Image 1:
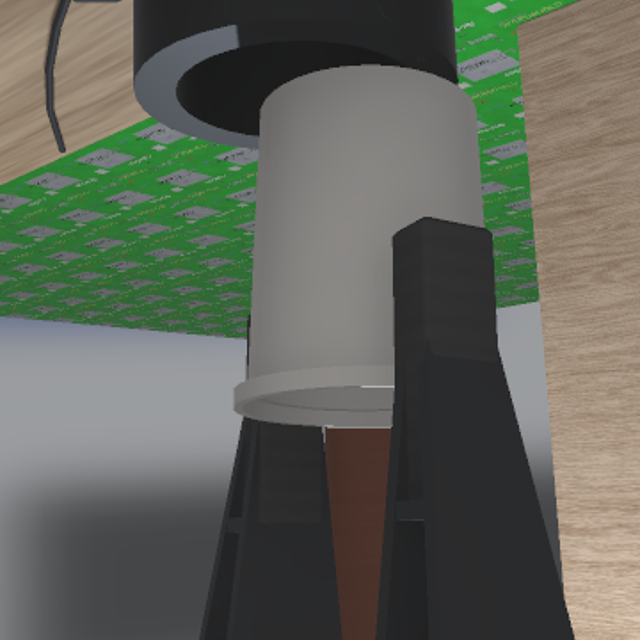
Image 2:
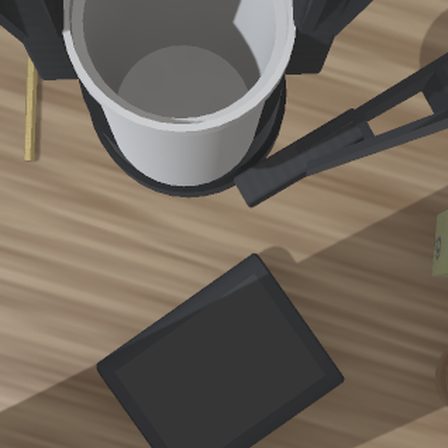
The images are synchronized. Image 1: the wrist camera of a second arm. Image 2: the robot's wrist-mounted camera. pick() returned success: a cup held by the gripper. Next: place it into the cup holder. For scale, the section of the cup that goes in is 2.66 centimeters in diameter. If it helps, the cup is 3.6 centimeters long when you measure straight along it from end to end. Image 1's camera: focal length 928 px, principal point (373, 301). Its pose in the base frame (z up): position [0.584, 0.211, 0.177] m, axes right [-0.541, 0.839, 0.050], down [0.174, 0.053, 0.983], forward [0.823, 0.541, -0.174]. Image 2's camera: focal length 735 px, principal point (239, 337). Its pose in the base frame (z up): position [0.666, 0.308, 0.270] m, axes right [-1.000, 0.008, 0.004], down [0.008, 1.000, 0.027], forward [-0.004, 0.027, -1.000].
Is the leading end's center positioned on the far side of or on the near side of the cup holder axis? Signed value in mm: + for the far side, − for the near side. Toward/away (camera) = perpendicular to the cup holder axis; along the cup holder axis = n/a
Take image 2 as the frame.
-9.3
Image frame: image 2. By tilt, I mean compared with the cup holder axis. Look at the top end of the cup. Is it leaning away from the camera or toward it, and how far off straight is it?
Away from the camera, 4 degrees
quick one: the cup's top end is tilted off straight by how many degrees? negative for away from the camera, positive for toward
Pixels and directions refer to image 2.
-4°
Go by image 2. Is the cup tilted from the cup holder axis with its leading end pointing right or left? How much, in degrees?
left, 4 degrees
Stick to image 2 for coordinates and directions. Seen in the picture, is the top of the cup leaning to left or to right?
right
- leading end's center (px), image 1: (368, 119)
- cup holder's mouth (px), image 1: (298, 95)
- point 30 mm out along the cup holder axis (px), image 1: (307, 345)
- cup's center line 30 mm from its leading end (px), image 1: (370, 357)
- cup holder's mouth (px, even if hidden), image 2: (181, 64)
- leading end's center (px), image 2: (184, 113)
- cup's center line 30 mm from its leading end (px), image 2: (180, 37)
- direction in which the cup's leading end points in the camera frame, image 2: [-0.06, 0.06, 1.00]
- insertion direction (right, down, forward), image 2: [-0.01, -0.02, 1.00]
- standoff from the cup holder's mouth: 1.6 mm
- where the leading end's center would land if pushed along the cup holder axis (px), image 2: (184, 116)
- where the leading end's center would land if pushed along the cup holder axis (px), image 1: (367, 107)
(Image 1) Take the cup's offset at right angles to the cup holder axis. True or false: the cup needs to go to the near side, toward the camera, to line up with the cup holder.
True
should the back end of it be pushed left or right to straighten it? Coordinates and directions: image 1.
right
